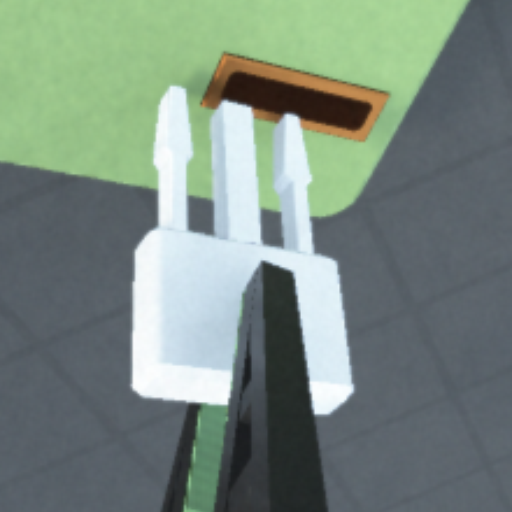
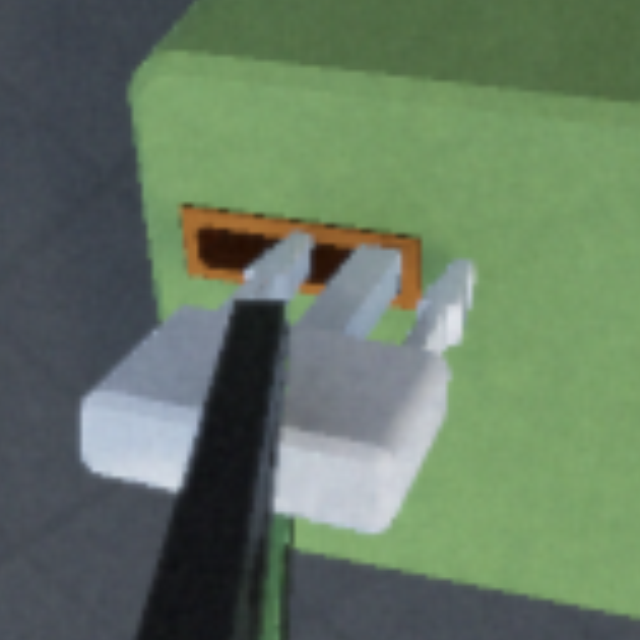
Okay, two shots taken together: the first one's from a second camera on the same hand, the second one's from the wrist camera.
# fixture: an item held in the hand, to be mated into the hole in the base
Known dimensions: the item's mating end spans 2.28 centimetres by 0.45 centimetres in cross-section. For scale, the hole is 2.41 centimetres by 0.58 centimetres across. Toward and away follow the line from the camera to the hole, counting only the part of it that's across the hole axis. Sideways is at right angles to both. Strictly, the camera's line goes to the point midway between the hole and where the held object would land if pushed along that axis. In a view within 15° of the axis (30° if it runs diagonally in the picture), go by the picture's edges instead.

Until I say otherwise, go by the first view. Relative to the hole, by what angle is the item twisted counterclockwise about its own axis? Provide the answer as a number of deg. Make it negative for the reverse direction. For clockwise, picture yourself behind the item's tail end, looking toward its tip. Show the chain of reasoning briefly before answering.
Across its tip, its midline runs from (165,94) to (292,125)
Matched to the hole, that would run from (164,95) to (293,124)
So it's rolled about 1° clockwise
Answer: -1
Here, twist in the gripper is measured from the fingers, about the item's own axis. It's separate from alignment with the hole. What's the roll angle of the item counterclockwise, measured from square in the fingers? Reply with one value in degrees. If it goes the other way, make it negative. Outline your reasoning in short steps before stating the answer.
Across its tip, its midline runs from (165,94) to (292,125)
Square in the fingers, that would run from (165,94) to (292,125)
So it's rolled about 0°
Answer: 0
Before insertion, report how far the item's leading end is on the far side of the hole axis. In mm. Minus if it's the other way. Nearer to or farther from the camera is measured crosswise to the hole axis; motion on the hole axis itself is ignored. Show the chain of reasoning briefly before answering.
The first view: tip at (230,110), hole at (298,102)
The second view: tip at (381,265), hole at (297,260)
Let g be the gap along the axis, d the offset away from the first view's camera, and s the offset to the right in the first view
s ≈ -10.0 mm
In the first view it looks -2.1 mm out along the axis: 0.62 g + 0.78 d + 0.04 s = -2.1
In the second view it looks -3.8 mm out along the axis: 0.67 g - 0.35 d + 0.65 s = -3.8
Solving: g = 2.0 mm, d = -3.8 mm
Answer: -3.8
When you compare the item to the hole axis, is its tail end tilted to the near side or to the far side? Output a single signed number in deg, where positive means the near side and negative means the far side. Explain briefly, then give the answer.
If it were straight, the item would be seen about 38° from end-on
It's seen about 51° from end-on
Its tail end leans 51 - 38 = 13° to the far side, so its tip points to the near side
Answer: -13
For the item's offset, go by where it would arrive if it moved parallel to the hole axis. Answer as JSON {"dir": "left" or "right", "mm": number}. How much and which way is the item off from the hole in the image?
{"dir": "left", "mm": 10.0}
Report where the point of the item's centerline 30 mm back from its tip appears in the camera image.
(240,294)
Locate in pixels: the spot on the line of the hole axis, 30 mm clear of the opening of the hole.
(345,239)
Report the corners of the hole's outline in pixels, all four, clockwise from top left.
(232,69), (375,103), (359,132), (217,100)
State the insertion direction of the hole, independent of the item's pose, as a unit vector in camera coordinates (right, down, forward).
[-0.24, -0.55, 0.80]
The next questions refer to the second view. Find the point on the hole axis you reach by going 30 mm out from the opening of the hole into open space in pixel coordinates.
(193,452)
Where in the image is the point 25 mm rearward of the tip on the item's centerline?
(305,365)
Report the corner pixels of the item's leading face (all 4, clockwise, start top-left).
(292,230), (475,261), (472,301), (290,269)
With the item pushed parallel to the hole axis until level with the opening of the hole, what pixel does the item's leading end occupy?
(386,253)
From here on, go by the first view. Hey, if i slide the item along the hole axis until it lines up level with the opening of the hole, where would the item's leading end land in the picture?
(228,102)
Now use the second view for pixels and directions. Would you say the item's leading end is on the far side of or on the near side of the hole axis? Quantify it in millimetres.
near side, 6.7 mm
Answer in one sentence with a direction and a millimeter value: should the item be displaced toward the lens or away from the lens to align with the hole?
It should be displaced 6.7 mm away from the lens.
